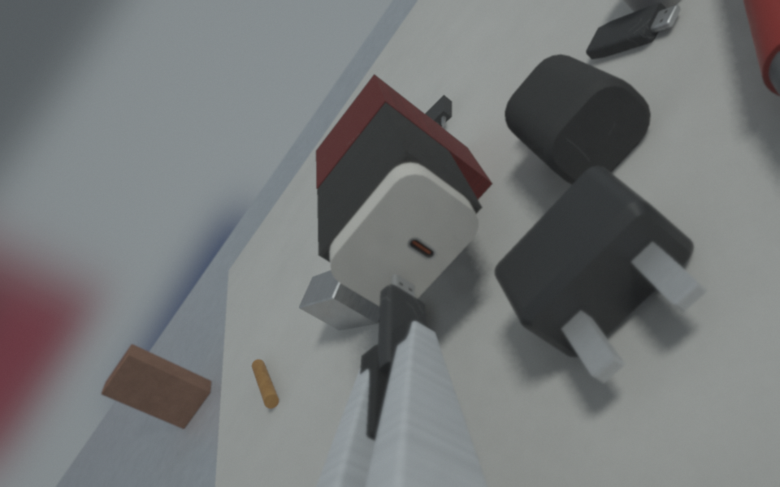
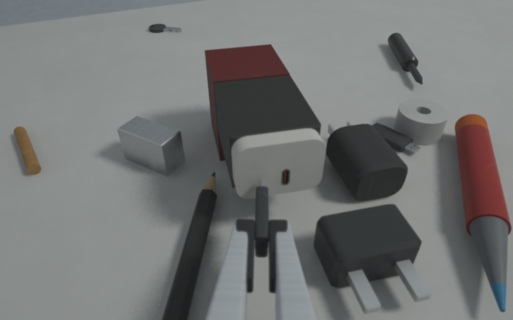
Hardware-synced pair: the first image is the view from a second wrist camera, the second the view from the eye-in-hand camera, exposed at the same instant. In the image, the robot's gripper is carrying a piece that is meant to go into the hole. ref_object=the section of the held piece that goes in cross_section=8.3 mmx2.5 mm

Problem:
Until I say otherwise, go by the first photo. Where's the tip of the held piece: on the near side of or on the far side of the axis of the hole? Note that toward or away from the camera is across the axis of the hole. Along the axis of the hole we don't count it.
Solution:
Far side
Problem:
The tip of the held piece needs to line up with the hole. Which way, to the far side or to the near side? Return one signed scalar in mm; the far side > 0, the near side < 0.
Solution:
-8
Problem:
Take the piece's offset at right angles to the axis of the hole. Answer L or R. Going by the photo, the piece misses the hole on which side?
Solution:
L
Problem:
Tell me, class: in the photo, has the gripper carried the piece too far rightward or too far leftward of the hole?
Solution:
It has carried it too far leftward.
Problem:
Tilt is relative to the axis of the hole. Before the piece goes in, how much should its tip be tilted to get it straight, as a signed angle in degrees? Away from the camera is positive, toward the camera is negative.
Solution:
+8.8°
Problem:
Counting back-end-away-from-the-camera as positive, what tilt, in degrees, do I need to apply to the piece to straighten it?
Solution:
-8.8 degrees
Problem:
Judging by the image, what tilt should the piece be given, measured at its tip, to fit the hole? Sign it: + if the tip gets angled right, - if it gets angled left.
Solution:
-10.2°
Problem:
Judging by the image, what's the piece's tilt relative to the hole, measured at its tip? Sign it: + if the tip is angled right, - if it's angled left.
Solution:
10.2°
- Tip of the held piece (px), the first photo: (403, 281)
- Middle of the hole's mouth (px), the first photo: (422, 248)
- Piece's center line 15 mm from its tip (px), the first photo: (403, 318)
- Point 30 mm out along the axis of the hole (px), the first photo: (441, 307)
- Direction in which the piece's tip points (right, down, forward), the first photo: [0.02, -0.64, 0.77]
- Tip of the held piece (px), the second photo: (262, 185)
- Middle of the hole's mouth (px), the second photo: (285, 177)
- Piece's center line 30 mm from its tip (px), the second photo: (261, 238)
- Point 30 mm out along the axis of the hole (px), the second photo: (306, 225)
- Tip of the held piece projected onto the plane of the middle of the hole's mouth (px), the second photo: (261, 183)
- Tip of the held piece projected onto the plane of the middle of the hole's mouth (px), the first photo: (402, 278)
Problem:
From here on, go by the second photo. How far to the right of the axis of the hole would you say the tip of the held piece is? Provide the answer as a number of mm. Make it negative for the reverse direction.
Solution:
-11
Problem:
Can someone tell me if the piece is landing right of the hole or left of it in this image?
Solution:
It's landing left of it.
